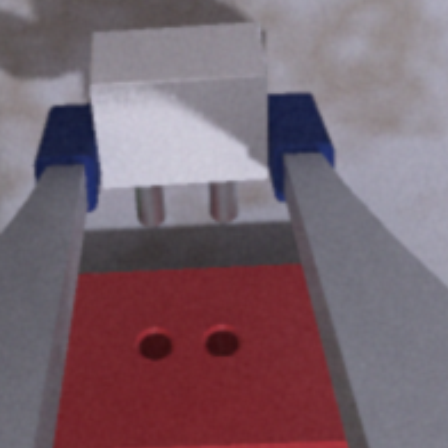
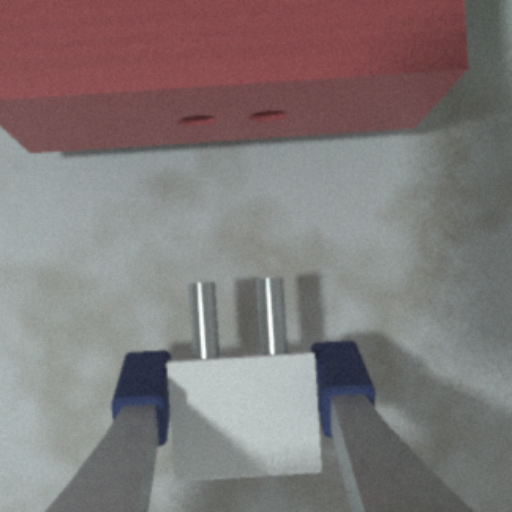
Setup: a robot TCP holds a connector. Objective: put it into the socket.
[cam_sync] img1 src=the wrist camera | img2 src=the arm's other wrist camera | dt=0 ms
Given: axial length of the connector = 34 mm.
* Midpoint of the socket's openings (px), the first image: [188, 342]
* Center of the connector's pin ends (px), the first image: [187, 214]
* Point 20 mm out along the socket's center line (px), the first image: [183, 268]
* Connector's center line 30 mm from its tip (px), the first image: [178, 72]
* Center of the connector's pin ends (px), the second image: [235, 281]
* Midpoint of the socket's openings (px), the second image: [233, 118]
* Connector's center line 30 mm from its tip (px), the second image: [246, 451]
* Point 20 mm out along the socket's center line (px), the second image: [240, 236]
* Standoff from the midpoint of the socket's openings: 27 mm
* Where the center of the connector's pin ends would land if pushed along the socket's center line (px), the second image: [225, 126]
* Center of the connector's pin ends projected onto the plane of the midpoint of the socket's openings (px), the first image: [195, 318]
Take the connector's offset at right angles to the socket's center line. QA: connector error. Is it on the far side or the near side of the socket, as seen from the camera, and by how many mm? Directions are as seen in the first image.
Far side, 5 mm
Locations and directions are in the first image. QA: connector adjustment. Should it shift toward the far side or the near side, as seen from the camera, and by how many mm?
Near side, 5 mm
